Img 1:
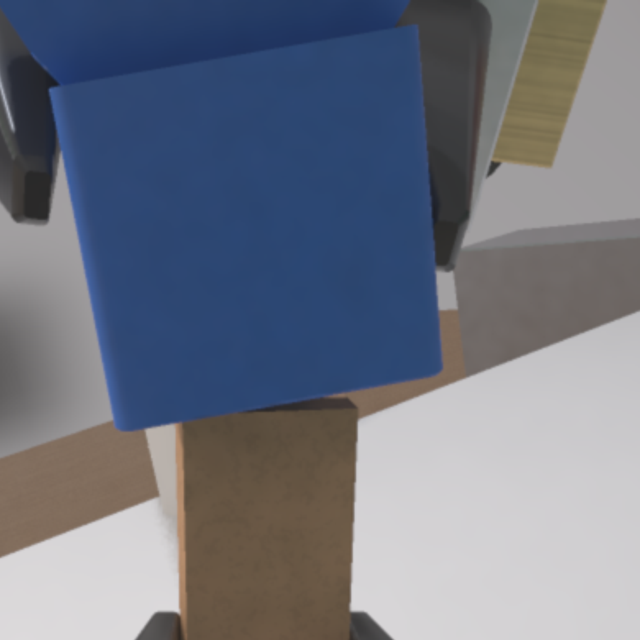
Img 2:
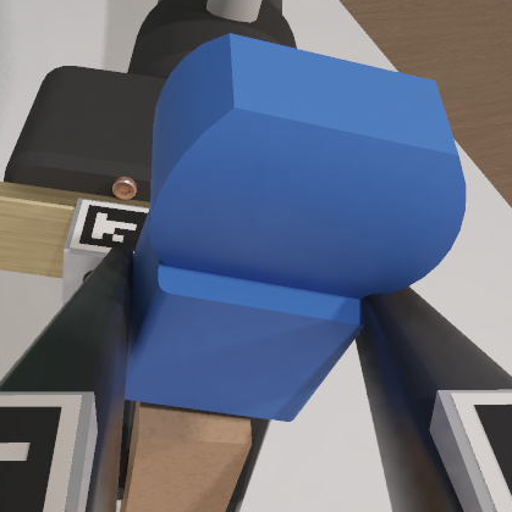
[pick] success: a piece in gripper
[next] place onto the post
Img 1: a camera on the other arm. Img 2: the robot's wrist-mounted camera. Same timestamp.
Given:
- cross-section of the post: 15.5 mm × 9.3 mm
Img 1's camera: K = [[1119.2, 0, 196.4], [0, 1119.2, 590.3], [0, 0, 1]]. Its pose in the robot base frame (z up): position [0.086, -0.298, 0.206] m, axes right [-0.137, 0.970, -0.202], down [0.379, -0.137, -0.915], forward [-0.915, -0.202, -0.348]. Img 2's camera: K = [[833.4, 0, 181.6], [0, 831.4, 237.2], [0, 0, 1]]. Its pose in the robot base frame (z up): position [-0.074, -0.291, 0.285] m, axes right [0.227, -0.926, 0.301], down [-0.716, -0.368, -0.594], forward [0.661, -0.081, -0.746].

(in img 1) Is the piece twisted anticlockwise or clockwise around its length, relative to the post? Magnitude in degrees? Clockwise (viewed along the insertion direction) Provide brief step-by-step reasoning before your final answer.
Across its leading end, its midline runs from [112, 406] to [413, 351]
Matched to the post, that would run from [112, 406] to [413, 351]
So it's rolled about 0°
=> 0°
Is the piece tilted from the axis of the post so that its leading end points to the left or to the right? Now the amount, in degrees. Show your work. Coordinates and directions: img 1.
Leading end at [263, 378]
20 mm back along its center line: [228, 122]
If it were straight, that would be at [265, 118]
The difference has a component of 37.4 px to the left
At about 13.08 px/mm, that's 37.4 / 13.08 = 2.9 mm
Its rear end leans asin(2.9 / 20) = 8° that way, so its leading end points to the right
=> 8° right
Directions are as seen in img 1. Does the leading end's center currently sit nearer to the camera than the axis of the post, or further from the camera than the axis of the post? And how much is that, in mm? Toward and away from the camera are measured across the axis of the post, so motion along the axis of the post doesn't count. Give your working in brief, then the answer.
Img 1: leading end at [263, 378], post at [263, 399]
Img 2: leading end at [205, 351], post at [195, 410]
Let g be the gap along the axis, d the offset away from img 1's camera, and s the offset to the right in img 1
s ≈ 0.0 mm
In img 1 it looks 1.7 mm out along the axis: 0.98 g + 0.22 d = 1.7
In img 2 it looks 8.3 mm out along the axis: 0.5 g - 0.86 d - 0.08 s = 8.3
Solving: g = 3.5 mm, d = -7.6 mm
=> 7.6 mm nearer
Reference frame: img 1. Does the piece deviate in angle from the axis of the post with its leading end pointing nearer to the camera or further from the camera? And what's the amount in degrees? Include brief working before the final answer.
If it were straight, the piece would be seen about 78° from end-on
It's seen about 77° from end-on
Its rear end leans 78 - 77 = 1° nearer to the camera, so its leading end points further from the camera
=> 1° further
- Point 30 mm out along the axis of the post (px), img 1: [266, 31]
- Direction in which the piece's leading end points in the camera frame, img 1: [0.16, 0.91, 0.39]
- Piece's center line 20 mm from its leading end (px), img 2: [250, 265]
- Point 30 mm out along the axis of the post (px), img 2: [230, 277]
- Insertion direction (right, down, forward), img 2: [-0.12, 0.65, 0.75]
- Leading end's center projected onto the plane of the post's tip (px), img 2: [202, 364]
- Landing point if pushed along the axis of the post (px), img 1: [263, 419]
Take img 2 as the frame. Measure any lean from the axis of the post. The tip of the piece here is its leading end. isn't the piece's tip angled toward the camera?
yes
